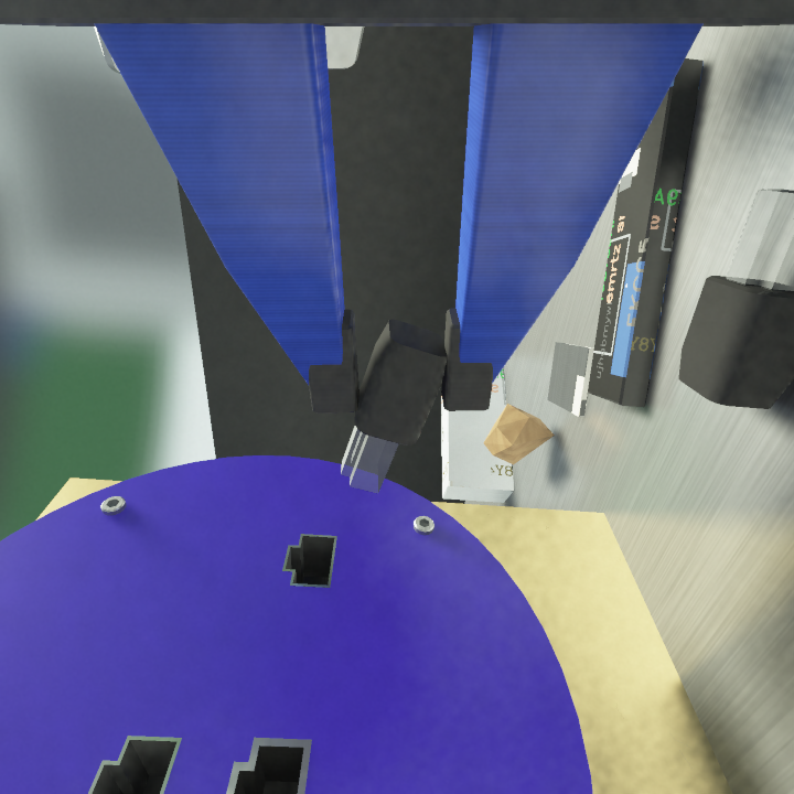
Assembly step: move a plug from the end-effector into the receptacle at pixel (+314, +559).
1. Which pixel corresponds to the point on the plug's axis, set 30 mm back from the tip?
[408, 360]
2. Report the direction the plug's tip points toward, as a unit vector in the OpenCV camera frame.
[-0.33, 0.84, 0.42]
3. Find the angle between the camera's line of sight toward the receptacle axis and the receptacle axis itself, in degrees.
37°
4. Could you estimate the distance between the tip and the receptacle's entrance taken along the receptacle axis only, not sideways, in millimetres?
13 mm
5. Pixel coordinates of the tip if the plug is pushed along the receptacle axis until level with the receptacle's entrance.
[361, 512]
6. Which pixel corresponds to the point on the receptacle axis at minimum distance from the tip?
[314, 520]
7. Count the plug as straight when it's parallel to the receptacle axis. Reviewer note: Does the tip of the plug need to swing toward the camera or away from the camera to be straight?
The tip needs to swing 6° away from the camera.
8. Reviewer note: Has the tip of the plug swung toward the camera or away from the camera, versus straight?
The tip has swung 6° toward the camera.
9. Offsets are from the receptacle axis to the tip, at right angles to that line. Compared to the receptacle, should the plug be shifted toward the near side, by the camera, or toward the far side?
Toward the near side, 14 mm.
